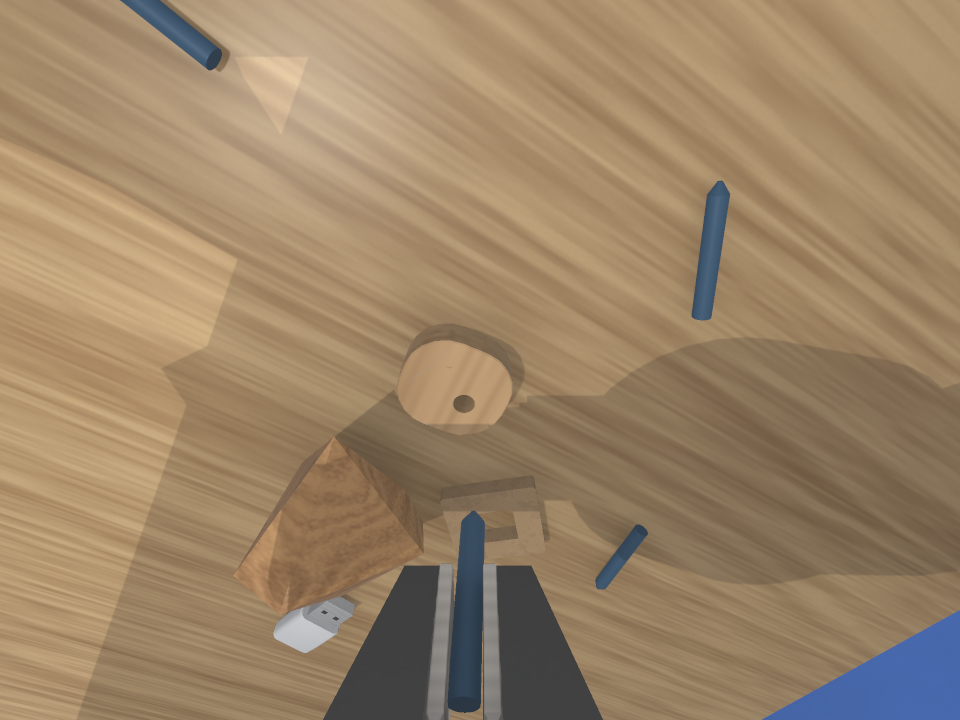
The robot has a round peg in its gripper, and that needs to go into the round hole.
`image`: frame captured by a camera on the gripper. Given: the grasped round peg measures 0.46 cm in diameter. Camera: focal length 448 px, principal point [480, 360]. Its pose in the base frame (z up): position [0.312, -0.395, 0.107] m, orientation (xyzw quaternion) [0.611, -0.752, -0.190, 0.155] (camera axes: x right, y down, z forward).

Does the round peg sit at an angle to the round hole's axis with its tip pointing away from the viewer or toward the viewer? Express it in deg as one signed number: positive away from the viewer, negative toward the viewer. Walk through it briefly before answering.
Tip at [473, 512]
30 mm back along its center line: [464, 686]
If it were straight, that would be at [471, 682]
The difference has a component of 4.6 px away from the viewer
At about 3.91 px/mm, that's 4.6 / 3.91 = 1.2 mm
Its tail end leans asin(1.2 / 30) = 2° that way, so its tip points toward the viewer
Final answer: -2

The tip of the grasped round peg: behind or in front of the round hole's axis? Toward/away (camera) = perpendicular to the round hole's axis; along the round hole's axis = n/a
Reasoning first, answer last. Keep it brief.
Tip at [473, 512], round hole at [464, 404]
Gap along the axis ≈ 33.5 mm
Pushed straight in, it lands at [475, 413]
Its miss has a component of 8.3 px away from the viewer
Scale that way ≈ 3.19 px/mm
Offset = 8.3 / 3.19 = 2.6 mm
Final answer: behind

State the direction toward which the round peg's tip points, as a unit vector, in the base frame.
[0.03, -0.04, -1.00]

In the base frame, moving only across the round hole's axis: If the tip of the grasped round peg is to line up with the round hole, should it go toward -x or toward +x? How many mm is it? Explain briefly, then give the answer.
Move to the right ≈ -3.0 mm, along [-0.24, -0.97, 0.00]
Move away from the viewer ≈ -2.6 mm, along [-0.97, 0.24, 0.00]
x: -3.0 × -0.24 + -2.6 × -0.97 = 3.2 mm
Final answer: +x, 3.2 mm

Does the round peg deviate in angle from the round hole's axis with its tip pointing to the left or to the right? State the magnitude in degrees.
right, 2°

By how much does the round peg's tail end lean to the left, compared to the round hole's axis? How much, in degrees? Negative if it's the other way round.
+2

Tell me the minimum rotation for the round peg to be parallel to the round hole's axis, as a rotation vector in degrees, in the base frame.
[2, 2, 0]
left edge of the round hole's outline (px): [453, 404]
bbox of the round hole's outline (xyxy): [453, 395, 474, 413]
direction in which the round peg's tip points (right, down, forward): [0.03, -0.51, 0.86]
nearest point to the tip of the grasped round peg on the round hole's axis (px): [458, 502]
